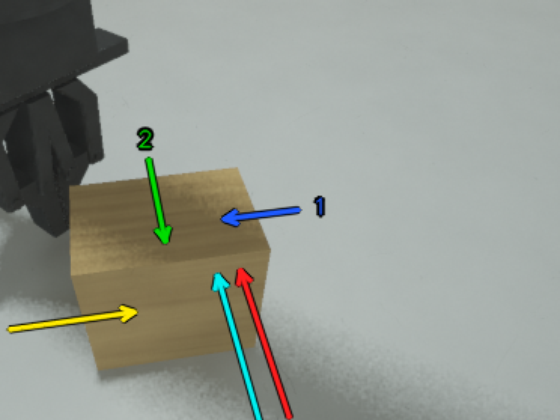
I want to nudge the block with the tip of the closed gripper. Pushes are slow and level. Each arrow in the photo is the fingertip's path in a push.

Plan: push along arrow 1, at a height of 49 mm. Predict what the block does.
It slides along with almost no turn.
